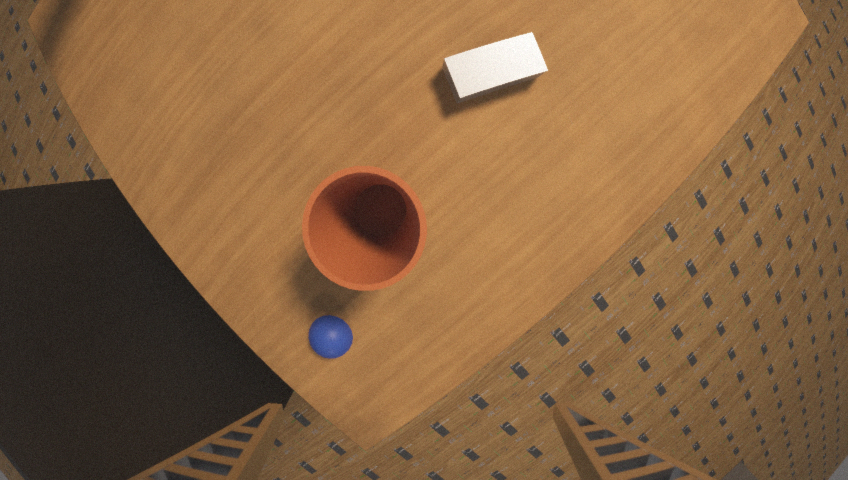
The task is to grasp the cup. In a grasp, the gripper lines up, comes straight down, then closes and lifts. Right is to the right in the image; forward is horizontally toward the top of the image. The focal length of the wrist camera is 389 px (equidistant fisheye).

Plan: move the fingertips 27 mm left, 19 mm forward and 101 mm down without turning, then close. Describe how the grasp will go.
The fingers miss it, and close on air.

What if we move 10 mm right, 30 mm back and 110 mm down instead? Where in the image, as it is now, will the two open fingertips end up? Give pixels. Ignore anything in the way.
(365, 345) and (505, 343)

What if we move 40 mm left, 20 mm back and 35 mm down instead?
(229, 394) and (422, 406)

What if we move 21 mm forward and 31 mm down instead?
(301, 313) and (533, 312)

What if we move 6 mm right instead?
(301, 413) and (571, 408)
